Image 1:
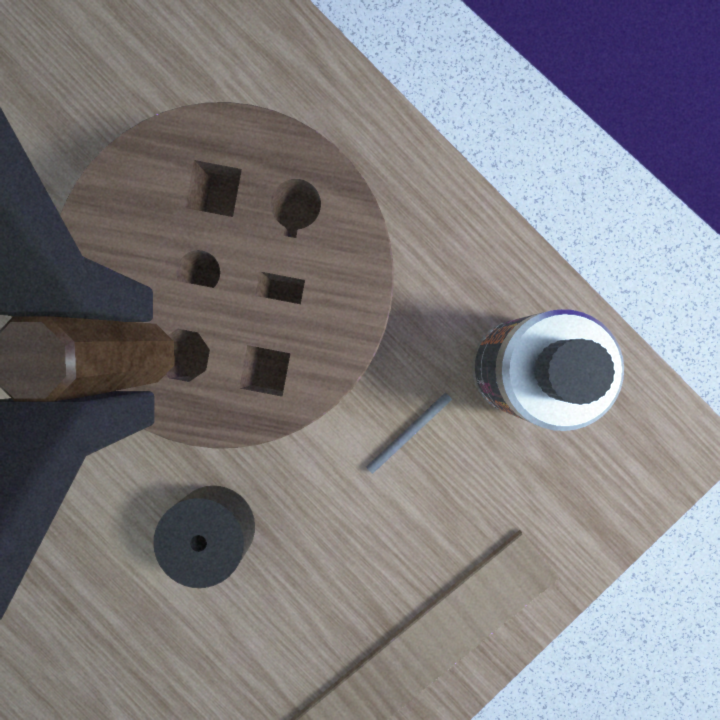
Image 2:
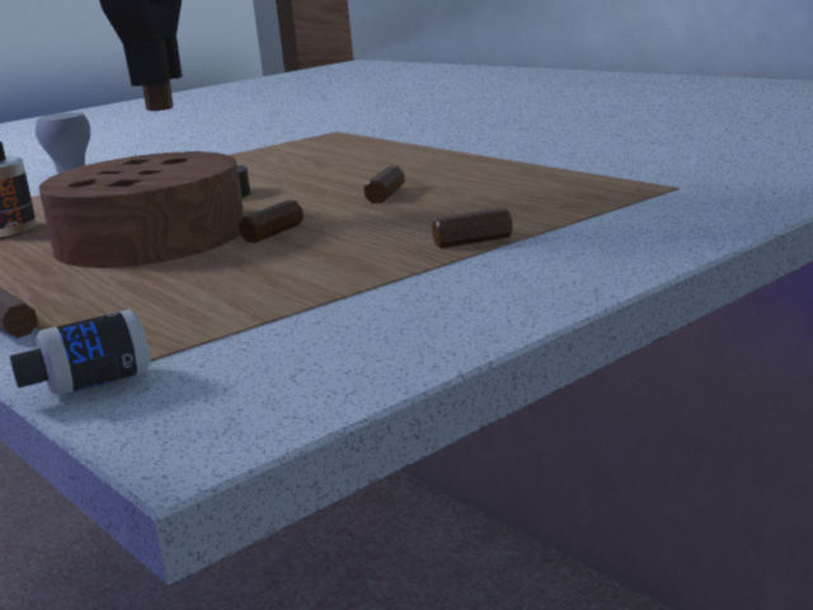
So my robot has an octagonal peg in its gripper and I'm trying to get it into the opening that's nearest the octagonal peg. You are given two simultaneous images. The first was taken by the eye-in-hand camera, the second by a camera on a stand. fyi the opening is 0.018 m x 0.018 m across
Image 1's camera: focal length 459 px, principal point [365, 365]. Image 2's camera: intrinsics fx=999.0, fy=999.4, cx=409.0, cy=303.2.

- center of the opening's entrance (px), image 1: [183, 355]
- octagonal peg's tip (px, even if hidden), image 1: [147, 352]
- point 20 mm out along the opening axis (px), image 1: [157, 355]
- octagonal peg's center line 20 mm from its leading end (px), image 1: [105, 355]
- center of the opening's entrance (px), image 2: [174, 161]
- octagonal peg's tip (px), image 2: [160, 109]
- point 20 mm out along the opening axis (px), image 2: [169, 131]
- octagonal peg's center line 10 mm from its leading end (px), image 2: [157, 93]
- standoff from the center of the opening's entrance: 34.3 mm
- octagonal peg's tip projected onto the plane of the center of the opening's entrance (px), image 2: [168, 161]
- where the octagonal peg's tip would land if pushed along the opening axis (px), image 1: [193, 353]
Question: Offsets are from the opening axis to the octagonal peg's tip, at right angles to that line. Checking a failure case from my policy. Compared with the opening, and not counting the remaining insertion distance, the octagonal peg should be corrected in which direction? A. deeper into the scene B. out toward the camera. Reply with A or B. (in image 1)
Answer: A
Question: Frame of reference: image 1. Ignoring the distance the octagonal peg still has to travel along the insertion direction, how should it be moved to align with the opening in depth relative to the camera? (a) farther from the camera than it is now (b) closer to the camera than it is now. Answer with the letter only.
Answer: a
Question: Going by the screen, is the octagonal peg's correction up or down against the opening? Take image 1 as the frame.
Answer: The correction is down on the screen.
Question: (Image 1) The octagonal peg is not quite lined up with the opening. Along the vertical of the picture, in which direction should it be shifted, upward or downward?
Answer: Downward
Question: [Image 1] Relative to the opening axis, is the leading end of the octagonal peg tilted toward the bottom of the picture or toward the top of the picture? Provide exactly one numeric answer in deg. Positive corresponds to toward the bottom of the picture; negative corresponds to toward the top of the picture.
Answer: -2
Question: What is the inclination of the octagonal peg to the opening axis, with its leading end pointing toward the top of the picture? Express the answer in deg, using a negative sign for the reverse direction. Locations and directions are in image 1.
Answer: 2
